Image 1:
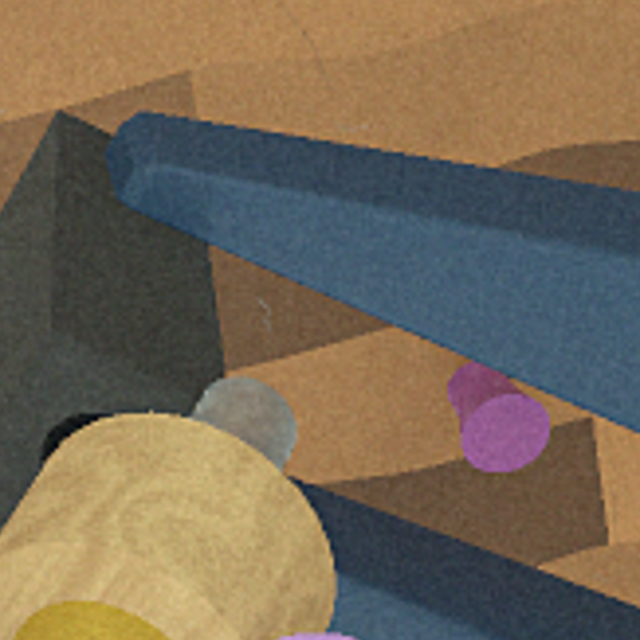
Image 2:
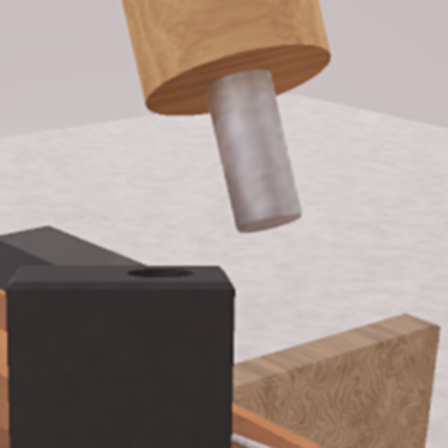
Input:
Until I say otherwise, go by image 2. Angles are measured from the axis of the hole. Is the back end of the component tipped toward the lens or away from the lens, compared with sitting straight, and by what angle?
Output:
Away from the lens, 16°

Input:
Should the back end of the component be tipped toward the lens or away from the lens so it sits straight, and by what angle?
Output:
Toward the lens, 16°

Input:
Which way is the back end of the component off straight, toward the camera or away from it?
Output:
Away from the camera, by 16°.

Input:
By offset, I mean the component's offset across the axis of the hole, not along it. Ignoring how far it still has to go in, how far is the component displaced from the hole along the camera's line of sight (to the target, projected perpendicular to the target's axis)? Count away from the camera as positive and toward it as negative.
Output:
-6.1 mm

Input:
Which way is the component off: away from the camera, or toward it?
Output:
toward

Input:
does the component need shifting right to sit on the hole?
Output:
no

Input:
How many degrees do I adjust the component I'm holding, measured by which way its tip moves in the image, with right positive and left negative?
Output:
-14°

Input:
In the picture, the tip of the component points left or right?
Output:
right
